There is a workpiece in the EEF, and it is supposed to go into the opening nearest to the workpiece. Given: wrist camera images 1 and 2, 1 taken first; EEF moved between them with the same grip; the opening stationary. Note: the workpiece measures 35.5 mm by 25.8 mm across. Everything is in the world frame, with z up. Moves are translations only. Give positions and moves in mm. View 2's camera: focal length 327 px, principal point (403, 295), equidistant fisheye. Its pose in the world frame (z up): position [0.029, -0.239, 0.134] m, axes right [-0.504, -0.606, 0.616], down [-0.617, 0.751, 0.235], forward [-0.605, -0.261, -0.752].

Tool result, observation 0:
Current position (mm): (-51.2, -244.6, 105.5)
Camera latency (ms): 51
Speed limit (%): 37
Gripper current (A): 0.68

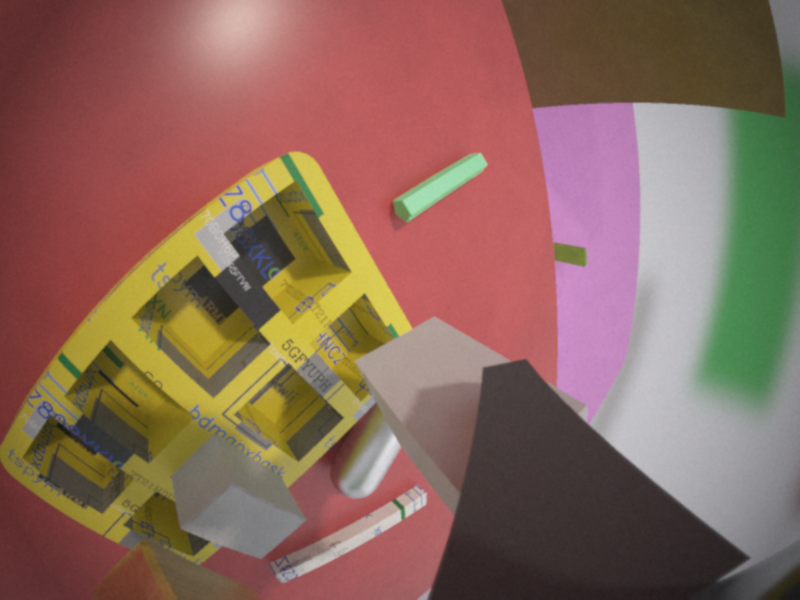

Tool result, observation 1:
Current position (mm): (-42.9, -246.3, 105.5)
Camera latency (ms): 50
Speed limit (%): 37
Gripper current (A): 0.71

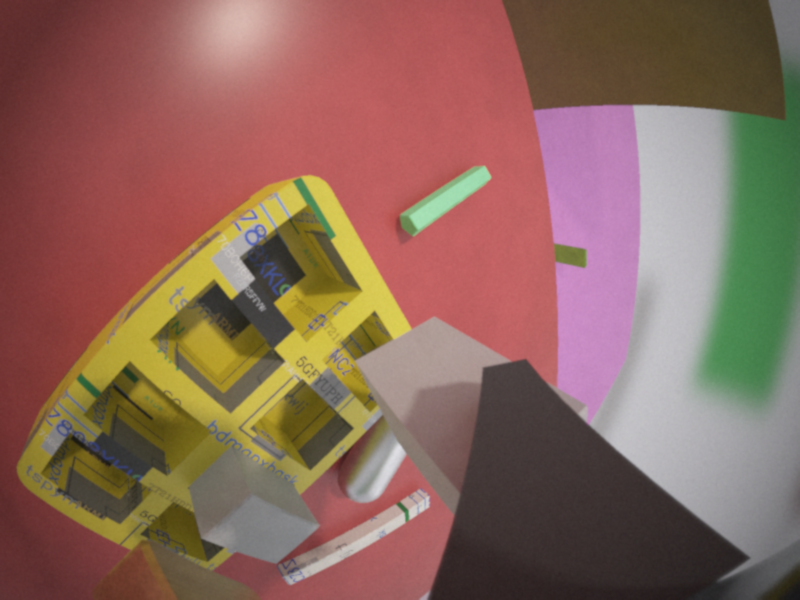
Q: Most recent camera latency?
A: 50 ms
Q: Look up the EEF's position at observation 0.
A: (-51.2, -244.6, 105.5)
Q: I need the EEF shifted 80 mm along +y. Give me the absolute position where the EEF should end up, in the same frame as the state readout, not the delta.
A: (-42.9, -166.3, 105.5)
